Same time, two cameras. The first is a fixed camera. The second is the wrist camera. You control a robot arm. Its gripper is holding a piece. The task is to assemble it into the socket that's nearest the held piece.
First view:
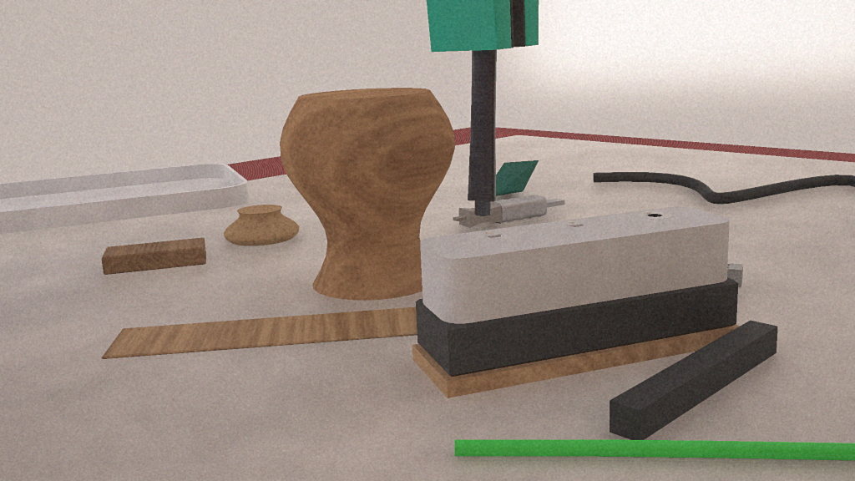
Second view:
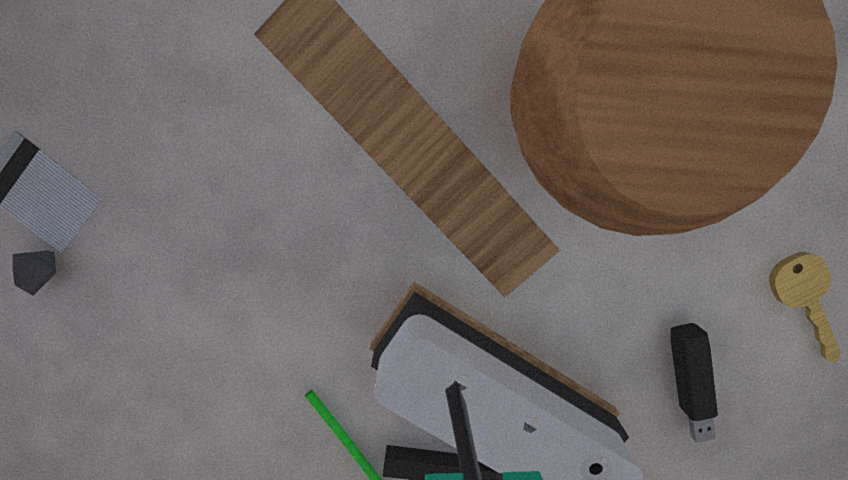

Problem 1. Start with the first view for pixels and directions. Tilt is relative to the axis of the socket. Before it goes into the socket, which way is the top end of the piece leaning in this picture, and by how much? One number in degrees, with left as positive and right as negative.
-2.6°

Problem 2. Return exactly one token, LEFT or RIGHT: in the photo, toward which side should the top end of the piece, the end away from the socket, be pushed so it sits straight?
LEFT

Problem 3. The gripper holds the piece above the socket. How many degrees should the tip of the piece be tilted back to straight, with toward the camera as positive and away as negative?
-1.9°

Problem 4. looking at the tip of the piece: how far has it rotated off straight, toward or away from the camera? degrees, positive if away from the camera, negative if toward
-1.9°

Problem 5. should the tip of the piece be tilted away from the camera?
yes

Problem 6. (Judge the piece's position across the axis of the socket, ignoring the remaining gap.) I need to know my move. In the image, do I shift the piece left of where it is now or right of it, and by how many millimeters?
Right of it, 3.9 mm

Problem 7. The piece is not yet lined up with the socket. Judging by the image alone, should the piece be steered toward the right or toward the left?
Toward the right
